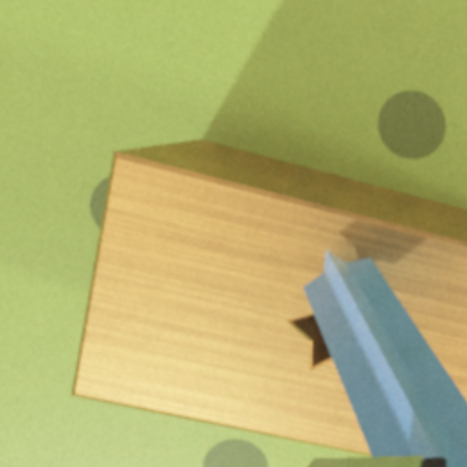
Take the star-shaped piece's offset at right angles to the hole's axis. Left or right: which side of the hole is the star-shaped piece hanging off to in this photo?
right

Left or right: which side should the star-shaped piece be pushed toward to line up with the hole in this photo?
left

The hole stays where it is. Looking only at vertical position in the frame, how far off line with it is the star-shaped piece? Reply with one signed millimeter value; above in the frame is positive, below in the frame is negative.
+6.8 mm

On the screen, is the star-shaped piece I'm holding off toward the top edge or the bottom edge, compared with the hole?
top

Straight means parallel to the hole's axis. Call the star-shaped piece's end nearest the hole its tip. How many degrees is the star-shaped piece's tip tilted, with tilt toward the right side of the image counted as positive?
-14°

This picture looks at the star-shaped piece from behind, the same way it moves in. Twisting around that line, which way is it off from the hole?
Counterclockwise.

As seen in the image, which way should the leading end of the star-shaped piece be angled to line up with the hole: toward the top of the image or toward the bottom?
bottom
